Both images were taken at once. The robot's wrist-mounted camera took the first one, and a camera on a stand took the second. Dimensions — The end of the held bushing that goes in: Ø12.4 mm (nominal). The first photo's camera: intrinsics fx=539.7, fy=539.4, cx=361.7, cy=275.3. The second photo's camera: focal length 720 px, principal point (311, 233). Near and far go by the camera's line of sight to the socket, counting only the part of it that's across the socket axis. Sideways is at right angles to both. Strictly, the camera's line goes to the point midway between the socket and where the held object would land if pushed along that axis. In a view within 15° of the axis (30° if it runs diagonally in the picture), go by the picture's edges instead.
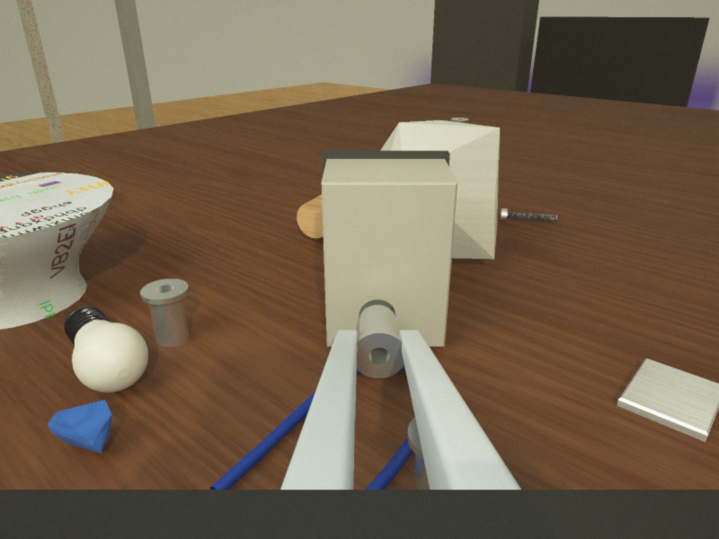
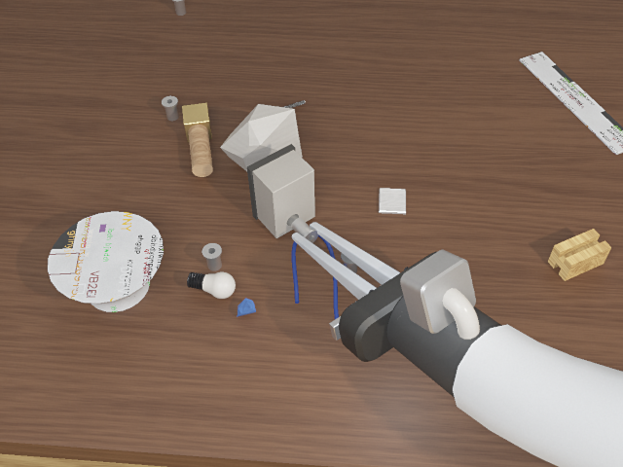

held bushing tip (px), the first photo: (377, 320)
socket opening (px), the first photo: (377, 315)
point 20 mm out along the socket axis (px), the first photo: (378, 347)
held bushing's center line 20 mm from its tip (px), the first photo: (379, 353)
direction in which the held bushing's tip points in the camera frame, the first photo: [0.00, -0.44, 0.90]
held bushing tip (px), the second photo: (296, 223)
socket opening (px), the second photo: (292, 219)
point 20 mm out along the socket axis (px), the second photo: (306, 233)
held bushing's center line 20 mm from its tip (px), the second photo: (310, 237)
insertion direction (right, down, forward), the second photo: [-0.59, -0.62, 0.51]
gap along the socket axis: 6 mm
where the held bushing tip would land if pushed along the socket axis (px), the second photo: (292, 218)
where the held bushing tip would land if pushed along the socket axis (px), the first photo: (377, 311)
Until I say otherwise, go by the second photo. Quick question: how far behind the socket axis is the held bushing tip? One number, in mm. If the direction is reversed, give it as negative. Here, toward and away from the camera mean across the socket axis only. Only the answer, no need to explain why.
-2
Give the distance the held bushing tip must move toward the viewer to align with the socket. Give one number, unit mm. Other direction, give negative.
-2
